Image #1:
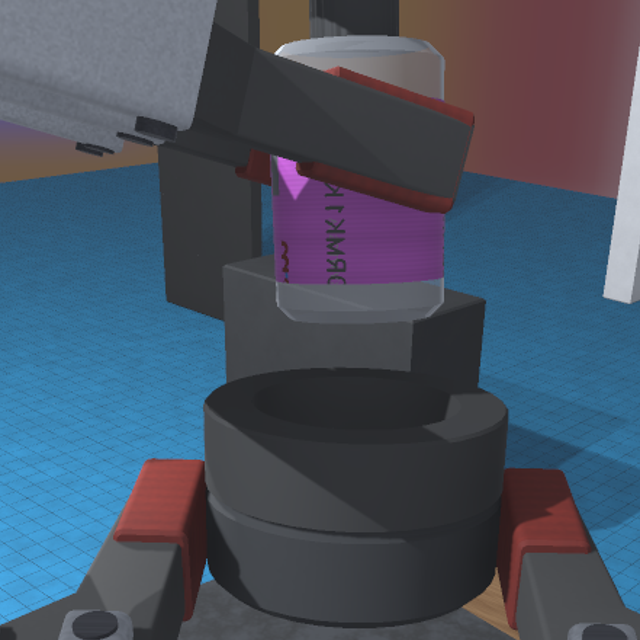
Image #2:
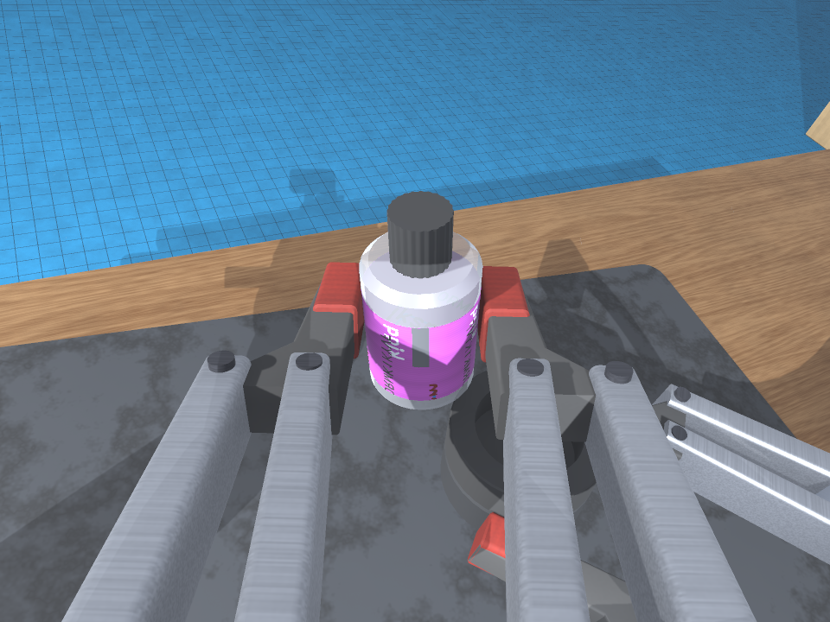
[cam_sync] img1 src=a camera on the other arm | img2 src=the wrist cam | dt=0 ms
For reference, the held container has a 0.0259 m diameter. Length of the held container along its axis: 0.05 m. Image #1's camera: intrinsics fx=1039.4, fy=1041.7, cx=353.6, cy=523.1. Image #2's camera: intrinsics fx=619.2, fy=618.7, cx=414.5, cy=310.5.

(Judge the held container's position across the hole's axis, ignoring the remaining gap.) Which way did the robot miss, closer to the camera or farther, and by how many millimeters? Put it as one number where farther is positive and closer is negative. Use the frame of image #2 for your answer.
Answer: +4 mm
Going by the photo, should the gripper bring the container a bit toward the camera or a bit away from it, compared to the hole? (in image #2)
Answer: A bit toward the camera, 4 mm.
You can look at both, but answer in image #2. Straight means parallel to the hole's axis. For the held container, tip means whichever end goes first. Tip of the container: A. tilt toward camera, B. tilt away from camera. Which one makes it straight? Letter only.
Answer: A
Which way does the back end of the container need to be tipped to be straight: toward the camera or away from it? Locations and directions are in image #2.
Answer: The back end needs to be tipped away from the camera.
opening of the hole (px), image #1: (356, 400)
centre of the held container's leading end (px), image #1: (360, 316)
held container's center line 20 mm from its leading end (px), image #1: (357, 180)
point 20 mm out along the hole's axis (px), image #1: (361, 244)
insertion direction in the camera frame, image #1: [-0.03, 0.93, 0.36]
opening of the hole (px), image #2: (529, 426)
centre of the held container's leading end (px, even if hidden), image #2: (421, 371)
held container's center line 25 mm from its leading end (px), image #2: (421, 302)
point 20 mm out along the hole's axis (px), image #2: (547, 375)
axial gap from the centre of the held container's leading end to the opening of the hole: 6 mm
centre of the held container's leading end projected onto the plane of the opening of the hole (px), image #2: (419, 386)
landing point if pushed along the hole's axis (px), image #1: (359, 353)
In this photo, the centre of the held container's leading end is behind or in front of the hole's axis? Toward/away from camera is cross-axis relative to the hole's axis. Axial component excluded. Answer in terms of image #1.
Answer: behind
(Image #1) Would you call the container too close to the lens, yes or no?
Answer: No
